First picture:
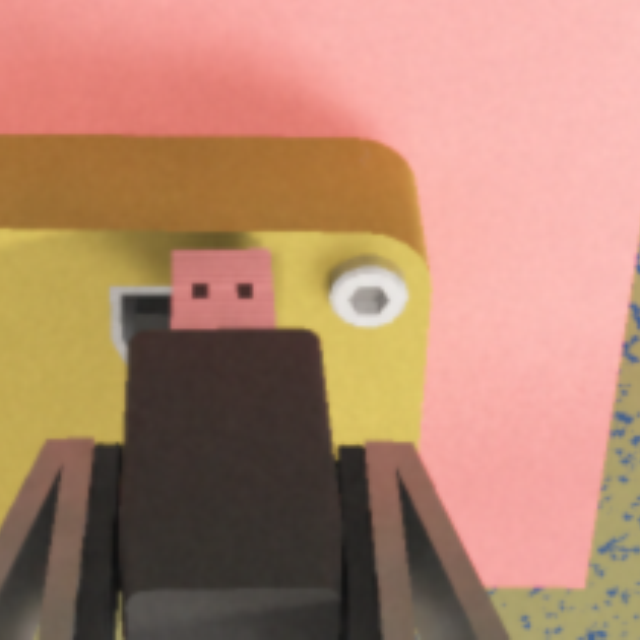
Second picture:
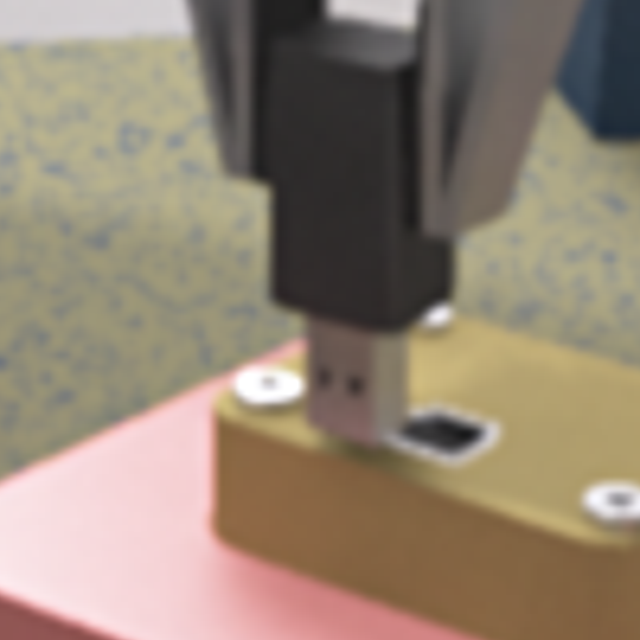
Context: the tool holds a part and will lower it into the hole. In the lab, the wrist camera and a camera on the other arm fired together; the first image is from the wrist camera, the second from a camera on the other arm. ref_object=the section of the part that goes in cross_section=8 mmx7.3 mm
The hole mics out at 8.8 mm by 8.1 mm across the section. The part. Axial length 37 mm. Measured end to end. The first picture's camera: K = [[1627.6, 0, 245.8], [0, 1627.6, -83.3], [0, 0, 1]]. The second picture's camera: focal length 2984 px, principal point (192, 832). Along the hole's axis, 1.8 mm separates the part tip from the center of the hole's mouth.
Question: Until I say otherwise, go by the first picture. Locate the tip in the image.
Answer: (220, 284)
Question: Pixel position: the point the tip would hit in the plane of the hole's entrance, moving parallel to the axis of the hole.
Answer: (221, 269)
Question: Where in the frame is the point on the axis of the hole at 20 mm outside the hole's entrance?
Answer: (161, 514)
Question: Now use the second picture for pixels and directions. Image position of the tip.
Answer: (363, 424)
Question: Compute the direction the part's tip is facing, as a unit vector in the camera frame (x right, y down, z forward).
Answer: [0.04, 0.84, 0.54]
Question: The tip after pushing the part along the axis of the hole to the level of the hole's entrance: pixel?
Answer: (362, 442)
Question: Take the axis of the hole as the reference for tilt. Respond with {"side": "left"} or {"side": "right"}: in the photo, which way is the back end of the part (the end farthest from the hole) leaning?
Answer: {"side": "left"}
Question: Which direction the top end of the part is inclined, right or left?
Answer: It is inclined to the left.
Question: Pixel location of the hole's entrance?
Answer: (439, 432)
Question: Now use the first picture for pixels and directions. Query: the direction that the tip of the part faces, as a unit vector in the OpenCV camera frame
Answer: [-0.03, -0.42, 0.91]
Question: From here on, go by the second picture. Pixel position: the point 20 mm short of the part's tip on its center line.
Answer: (362, 221)
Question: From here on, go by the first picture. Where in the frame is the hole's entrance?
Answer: (172, 331)
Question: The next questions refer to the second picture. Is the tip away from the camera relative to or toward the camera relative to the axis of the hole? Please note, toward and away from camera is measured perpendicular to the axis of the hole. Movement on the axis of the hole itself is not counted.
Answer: toward
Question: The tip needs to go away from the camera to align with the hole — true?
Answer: yes
